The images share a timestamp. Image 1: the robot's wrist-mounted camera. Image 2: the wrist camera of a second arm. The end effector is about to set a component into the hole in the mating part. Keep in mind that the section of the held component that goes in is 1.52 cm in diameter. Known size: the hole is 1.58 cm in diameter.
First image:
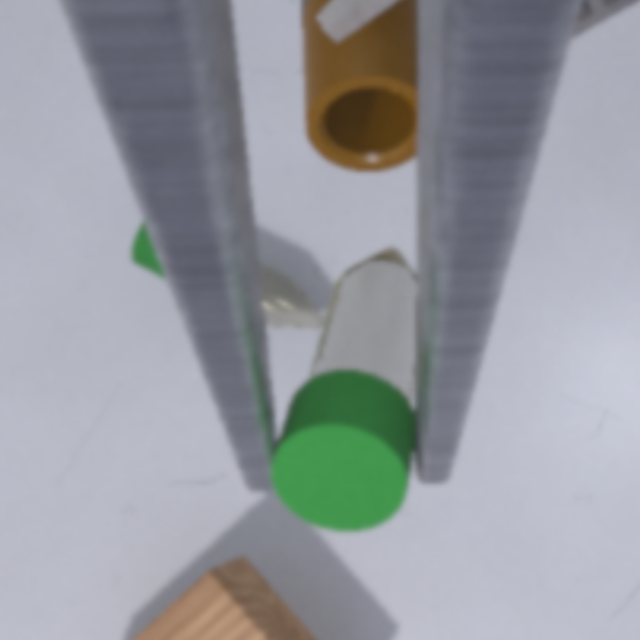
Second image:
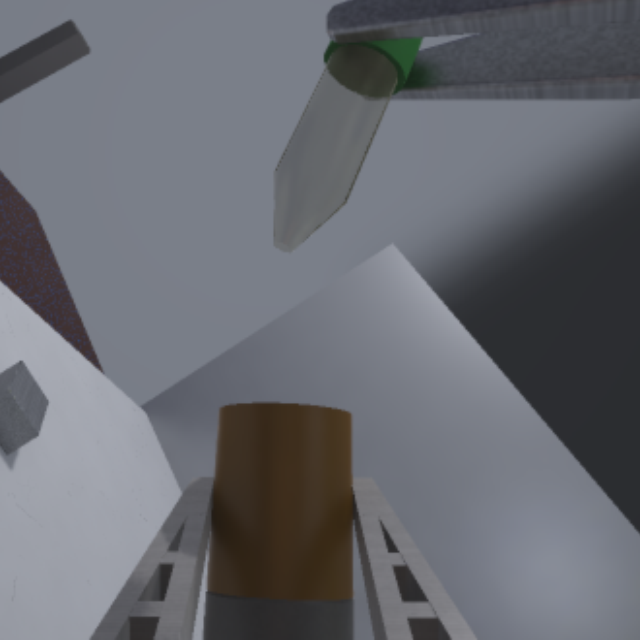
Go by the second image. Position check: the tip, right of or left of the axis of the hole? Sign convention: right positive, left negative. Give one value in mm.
-1

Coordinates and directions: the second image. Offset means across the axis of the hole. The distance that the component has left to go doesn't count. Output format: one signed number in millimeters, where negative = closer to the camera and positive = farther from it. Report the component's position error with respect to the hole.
-2

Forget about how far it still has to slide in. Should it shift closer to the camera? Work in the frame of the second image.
No

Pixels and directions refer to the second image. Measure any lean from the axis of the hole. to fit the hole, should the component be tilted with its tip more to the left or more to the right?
right

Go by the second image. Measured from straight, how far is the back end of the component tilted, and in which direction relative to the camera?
3°, away from the camera

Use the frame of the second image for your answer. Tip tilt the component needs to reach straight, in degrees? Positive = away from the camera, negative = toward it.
+3°
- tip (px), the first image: (391, 257)
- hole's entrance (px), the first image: (370, 126)
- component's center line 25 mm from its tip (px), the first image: (371, 344)
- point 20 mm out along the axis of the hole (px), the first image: (376, 213)
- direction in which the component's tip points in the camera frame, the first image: [0.09, -0.63, 0.77]
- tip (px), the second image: (282, 247)
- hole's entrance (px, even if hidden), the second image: (285, 412)
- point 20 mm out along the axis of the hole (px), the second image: (288, 296)
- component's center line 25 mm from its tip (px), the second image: (331, 140)
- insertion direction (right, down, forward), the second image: [-0.04, 0.89, -0.45]
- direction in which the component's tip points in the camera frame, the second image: [-0.40, 0.79, -0.46]
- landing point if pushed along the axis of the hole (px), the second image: (276, 411)
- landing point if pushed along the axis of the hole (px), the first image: (382, 128)
